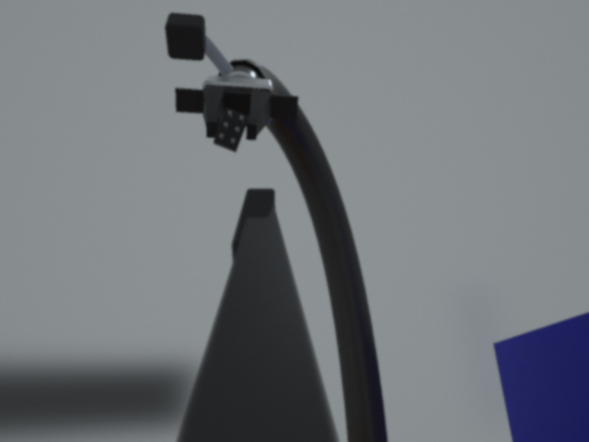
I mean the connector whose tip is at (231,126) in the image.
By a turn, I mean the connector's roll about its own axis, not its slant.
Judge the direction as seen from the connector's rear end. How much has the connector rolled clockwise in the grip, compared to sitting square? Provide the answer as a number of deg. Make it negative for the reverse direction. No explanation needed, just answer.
-18
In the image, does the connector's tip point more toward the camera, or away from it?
Toward
